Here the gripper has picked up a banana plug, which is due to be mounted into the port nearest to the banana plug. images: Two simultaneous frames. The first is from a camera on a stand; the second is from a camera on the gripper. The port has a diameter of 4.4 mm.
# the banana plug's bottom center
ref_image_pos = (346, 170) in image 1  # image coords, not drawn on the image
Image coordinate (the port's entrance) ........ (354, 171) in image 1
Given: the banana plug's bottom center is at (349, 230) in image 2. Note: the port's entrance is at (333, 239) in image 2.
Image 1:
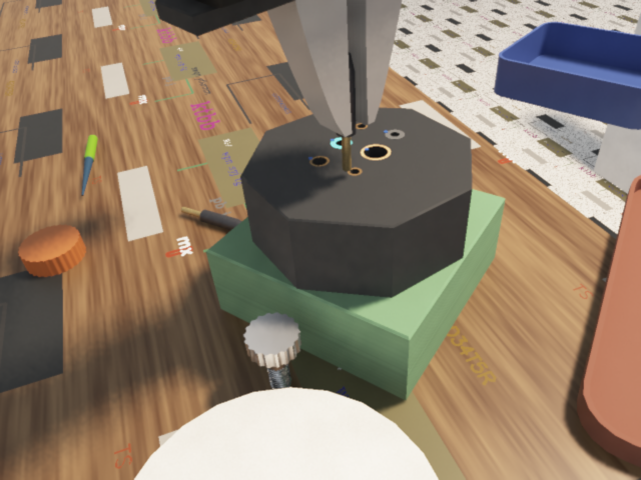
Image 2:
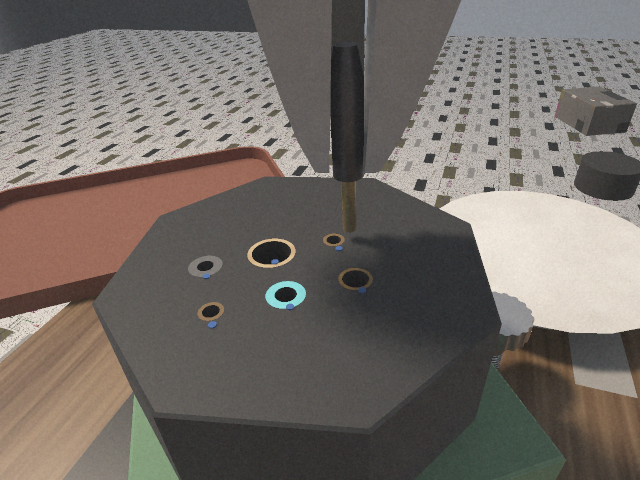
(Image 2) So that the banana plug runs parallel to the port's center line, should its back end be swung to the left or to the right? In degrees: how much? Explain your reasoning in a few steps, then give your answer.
Bottom at (349, 230)
50 mm back along its center line: (345, 48)
If it were straight, that would be at (349, 48)
The difference has a component of 3.6 px to the left
At about 4.38 px/mm, that's 3.6 / 4.38 = 0.8 mm
Its back end leans asin(0.8 / 50) = 1° that way, so its bottom points to the right
=> right, 1 deg
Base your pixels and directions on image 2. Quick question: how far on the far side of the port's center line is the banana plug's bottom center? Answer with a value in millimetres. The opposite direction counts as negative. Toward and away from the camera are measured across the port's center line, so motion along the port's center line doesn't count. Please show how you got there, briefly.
Image 2: bottom at (349, 230), port at (333, 239)
Image 1: bottom at (346, 170), port at (354, 171)
Let g be the gap along the axis, d the offset away from image 2's camera, and s the offset to the right in image 2
s ≈ 4.8 mm
In image 2 it looks 2.7 mm out along the axis: 0.82 g + 0.58 d - 0.01 s = 2.7
In image 1 it looks 0.8 mm out along the axis: 0.84 g - 0.41 d - 0.34 s = 0.8
Solving: g = 3.1 mm, d = 0.4 mm
=> 0.4
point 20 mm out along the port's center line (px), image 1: (353, 131)
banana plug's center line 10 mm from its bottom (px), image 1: (346, 149)
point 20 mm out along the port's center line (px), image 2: (331, 179)
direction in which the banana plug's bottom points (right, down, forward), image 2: [0.06, 0.82, 0.58]
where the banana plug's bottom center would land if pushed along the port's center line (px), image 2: (349, 238)
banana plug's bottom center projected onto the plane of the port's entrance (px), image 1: (347, 176)
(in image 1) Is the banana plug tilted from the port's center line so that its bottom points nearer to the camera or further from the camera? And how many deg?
nearer, 1 deg
